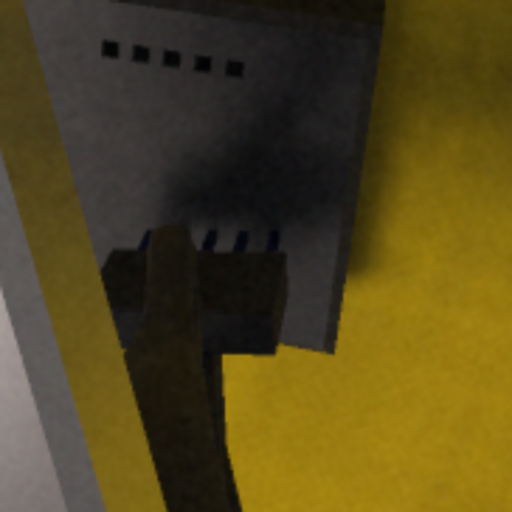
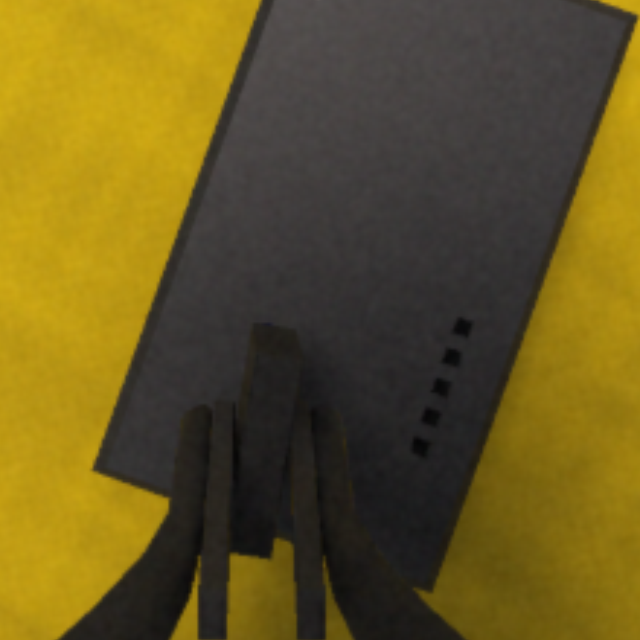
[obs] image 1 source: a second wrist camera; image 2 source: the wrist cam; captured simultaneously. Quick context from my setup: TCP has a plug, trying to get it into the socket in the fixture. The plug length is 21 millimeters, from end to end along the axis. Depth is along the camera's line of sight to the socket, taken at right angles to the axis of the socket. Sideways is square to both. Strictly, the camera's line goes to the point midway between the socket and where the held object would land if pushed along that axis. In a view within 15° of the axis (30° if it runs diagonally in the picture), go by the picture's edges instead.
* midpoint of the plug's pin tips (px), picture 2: (256, 391)
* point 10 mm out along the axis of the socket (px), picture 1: (152, 91)
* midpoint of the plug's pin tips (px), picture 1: (213, 234)
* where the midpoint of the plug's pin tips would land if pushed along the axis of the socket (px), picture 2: (256, 387)
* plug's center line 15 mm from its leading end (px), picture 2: (261, 435)
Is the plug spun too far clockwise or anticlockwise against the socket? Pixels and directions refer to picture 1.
anticlockwise
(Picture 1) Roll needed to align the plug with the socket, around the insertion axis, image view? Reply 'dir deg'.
cw 10
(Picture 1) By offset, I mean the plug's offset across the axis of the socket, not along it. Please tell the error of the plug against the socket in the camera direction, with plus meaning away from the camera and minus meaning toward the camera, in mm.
+16.5 mm
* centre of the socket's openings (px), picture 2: (441, 388)
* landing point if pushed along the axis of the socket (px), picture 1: (215, 228)
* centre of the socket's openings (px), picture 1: (171, 59)
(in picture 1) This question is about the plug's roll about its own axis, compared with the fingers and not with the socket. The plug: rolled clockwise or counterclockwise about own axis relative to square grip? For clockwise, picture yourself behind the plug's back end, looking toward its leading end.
clockwise
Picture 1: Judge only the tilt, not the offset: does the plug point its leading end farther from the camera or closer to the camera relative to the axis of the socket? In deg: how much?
2° farther
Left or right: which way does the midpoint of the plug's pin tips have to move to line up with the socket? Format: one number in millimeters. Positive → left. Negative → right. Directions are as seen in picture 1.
12.0
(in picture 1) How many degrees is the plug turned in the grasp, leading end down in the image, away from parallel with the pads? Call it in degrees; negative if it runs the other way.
2
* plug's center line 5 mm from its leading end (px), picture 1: (205, 254)
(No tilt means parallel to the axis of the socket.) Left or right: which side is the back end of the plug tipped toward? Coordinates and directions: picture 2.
Right
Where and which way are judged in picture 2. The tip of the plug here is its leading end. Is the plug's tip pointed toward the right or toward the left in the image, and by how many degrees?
Toward the left, 2°
